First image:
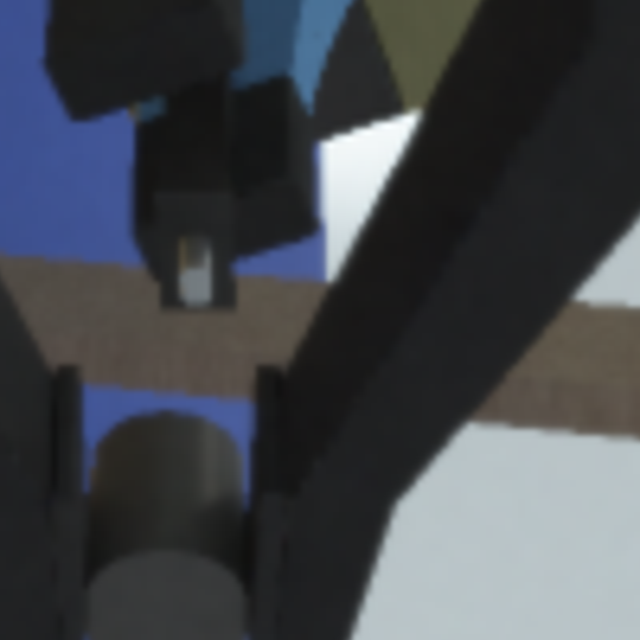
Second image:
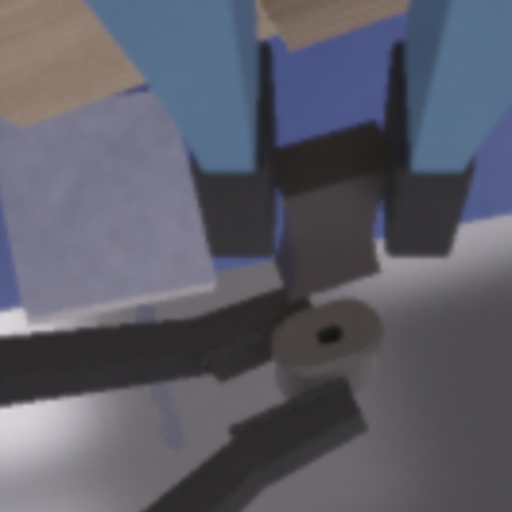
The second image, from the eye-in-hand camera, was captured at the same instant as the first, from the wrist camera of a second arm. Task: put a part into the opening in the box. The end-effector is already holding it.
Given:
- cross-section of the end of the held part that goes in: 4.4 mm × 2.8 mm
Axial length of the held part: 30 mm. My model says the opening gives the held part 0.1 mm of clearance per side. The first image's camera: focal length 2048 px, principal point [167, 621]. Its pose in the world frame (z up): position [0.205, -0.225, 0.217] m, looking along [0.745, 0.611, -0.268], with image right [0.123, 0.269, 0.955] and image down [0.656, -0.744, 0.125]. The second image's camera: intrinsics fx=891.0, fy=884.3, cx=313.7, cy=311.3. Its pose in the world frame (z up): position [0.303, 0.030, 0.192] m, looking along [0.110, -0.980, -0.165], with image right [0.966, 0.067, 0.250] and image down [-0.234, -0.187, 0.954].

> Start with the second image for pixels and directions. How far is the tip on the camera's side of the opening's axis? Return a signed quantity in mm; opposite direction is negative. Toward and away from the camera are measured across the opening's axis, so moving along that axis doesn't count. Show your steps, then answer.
The second image: tip at [327, 281], opening at [330, 335]
The first image: tip at [196, 286], opening at [173, 489]
Let g be the gap along the axis, d the offset away from the second image's camera, and s the offset to the right in the second image
s ≈ -0.7 mm
In the second image it looks 7.5 mm out along the axis: 0.41 g + 0.91 d + 0.01 s = 7.5
In the first image it looks 17.8 mm out along the axis: 0.71 g - 0.29 d - 0.64 s = 17.8
Solving: g = 23.5 mm, d = -2.3 mm
=> 2.3
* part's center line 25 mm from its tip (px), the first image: [197, 118]
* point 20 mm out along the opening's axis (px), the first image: [175, 327]
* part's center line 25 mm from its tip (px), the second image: [329, 183]
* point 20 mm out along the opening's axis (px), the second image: [332, 279]
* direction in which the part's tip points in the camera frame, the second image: [0.00, 0.43, 0.90]
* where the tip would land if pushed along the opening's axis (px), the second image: [325, 347]
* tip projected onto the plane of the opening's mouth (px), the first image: [196, 475]
